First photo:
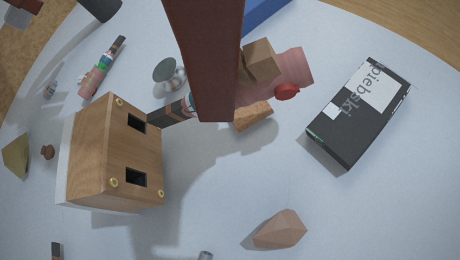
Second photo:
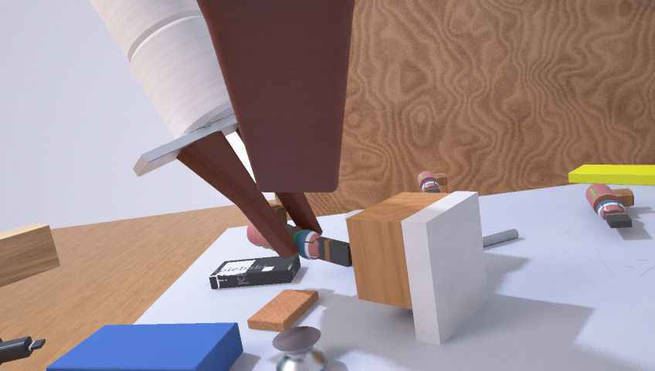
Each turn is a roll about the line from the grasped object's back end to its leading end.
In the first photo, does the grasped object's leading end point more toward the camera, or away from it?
Away

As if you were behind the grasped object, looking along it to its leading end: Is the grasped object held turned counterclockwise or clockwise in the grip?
Counterclockwise
